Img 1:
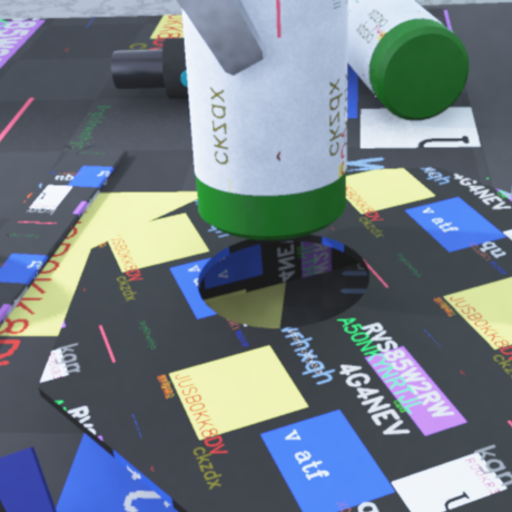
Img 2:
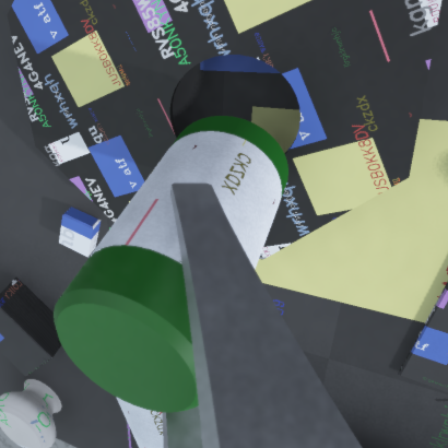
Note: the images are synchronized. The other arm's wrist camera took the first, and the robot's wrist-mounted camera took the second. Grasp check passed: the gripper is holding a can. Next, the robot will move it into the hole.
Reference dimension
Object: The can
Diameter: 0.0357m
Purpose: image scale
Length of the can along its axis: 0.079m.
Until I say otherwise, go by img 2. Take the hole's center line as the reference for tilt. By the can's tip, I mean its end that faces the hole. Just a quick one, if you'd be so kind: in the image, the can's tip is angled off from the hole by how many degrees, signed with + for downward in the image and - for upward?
-5°
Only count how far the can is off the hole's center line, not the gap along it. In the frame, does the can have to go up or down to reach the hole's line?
It has to go up in the frame.
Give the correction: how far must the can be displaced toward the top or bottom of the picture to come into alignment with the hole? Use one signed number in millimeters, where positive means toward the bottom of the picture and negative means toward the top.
-10.1 mm
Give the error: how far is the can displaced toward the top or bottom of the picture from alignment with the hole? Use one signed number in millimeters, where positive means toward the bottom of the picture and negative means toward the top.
+10.1 mm
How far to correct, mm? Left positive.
4.3 mm
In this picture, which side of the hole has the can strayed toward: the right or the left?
It has strayed toward the right.
